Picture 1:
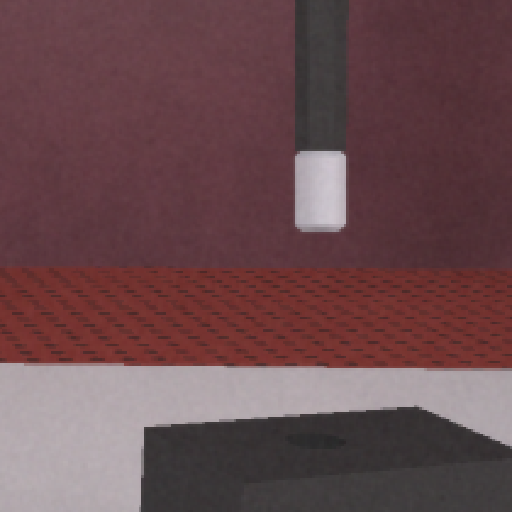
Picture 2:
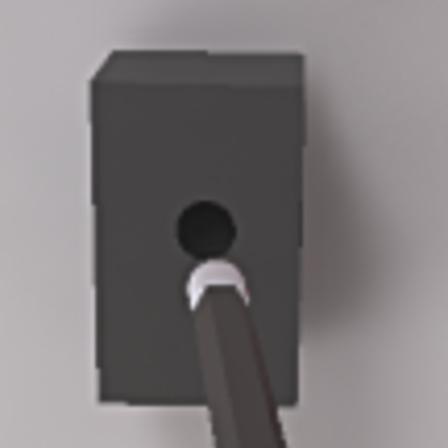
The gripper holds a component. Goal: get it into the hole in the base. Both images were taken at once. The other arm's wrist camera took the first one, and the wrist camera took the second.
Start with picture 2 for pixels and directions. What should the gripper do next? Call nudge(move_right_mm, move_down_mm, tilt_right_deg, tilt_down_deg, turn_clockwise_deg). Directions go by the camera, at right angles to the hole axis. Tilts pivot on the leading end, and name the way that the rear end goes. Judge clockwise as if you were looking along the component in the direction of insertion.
nudge(-3.9, -0.2, -6, 0, 0)
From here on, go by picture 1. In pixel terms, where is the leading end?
(320, 230)
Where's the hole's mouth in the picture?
(315, 440)
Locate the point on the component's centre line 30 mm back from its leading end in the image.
(321, 49)
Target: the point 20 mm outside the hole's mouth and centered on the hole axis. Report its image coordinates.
(323, 330)
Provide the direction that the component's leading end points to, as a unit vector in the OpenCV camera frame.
[0.00, 0.96, 0.26]
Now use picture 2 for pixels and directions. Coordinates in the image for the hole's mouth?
(205, 230)
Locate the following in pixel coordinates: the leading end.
(216, 286)
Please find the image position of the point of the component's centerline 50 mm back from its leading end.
(237, 382)
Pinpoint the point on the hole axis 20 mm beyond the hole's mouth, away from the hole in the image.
(198, 259)
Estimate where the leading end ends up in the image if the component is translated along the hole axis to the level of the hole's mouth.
(227, 231)
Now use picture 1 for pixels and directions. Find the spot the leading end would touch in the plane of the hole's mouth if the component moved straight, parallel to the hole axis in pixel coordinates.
(305, 435)
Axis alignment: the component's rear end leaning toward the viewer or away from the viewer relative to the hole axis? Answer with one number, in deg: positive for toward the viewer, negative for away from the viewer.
-5
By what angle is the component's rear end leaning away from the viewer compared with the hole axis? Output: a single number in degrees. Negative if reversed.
5
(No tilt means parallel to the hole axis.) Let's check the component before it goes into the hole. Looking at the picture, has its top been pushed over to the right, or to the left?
Left
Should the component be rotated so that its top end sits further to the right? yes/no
yes
